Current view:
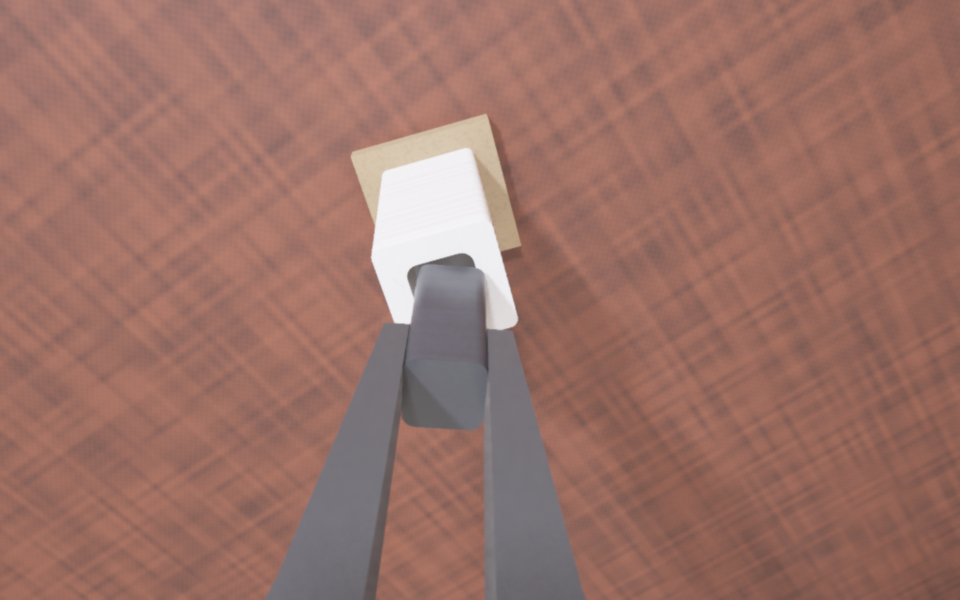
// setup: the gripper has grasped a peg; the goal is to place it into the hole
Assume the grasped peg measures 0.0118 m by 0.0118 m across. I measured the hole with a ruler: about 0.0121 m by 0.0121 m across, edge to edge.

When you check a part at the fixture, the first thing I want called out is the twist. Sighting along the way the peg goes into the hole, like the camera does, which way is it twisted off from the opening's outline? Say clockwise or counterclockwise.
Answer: clockwise
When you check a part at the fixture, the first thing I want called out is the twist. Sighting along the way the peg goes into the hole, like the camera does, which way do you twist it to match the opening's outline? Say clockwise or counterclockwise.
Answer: counterclockwise
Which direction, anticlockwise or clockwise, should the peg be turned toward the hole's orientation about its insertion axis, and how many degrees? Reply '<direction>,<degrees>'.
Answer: anticlockwise,19
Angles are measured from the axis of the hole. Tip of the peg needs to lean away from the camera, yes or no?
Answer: Yes
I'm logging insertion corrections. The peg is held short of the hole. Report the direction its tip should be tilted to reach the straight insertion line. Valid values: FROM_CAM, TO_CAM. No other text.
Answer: FROM_CAM
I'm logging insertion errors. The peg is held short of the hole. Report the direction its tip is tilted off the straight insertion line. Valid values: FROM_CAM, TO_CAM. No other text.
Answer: TO_CAM
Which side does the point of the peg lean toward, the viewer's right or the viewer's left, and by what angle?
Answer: The viewer's right, 4°
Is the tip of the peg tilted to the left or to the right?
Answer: The tip is tilted to the right.
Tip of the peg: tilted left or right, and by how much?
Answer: Right by 4°
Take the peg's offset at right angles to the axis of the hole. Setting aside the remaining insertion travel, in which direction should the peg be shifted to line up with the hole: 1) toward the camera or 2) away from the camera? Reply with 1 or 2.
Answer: 1
